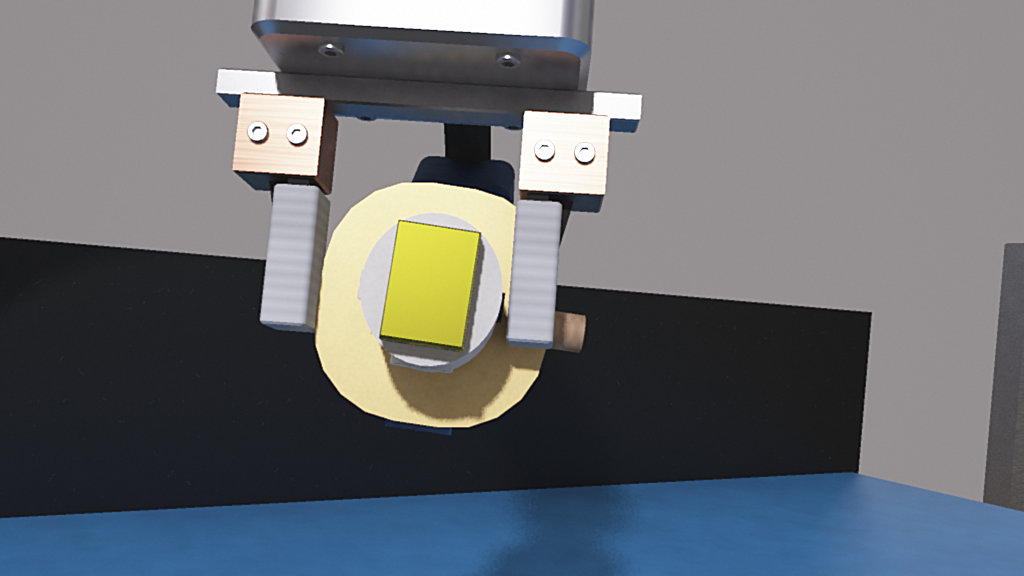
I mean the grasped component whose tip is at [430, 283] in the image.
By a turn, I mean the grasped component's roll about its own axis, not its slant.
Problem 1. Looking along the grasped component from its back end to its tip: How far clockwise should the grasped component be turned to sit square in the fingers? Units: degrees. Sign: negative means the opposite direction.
+4
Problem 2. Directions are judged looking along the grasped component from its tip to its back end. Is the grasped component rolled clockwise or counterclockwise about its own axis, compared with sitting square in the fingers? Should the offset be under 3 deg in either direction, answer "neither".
clockwise
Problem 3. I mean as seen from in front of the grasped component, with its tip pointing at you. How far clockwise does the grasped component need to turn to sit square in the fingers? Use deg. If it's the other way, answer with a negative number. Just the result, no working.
-4
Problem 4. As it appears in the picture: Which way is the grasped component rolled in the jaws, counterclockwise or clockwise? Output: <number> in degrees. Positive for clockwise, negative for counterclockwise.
+4
